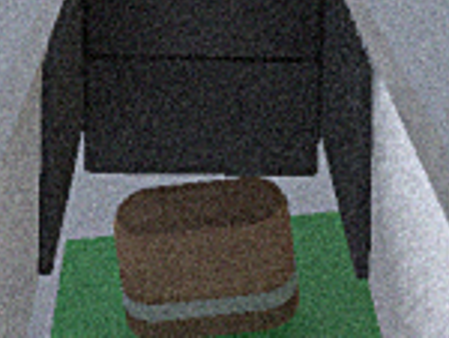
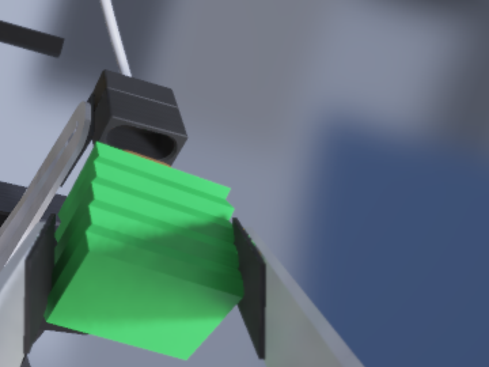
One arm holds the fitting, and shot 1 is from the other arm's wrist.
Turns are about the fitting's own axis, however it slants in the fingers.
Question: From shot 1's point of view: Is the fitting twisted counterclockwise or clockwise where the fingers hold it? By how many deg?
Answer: 23° counterclockwise
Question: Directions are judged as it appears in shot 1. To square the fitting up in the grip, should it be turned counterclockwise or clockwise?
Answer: clockwise
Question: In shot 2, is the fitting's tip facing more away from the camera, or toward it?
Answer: away
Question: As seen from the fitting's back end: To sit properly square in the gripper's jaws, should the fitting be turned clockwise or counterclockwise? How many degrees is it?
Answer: 23° counterclockwise
